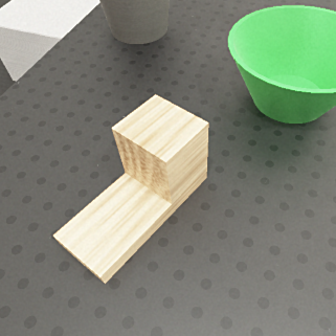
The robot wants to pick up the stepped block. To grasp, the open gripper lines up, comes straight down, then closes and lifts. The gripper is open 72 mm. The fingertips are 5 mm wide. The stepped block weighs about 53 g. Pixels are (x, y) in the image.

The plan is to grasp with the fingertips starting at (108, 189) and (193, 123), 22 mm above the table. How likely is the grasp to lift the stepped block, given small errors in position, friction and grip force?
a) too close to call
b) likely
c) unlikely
b
